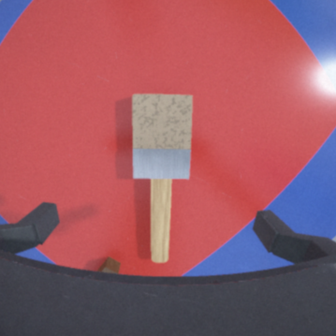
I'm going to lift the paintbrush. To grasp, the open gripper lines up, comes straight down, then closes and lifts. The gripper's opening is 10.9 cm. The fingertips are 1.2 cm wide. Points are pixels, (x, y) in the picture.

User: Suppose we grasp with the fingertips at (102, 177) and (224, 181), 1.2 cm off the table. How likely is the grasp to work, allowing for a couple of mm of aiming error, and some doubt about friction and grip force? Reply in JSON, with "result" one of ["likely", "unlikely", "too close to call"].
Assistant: {"result": "too close to call"}
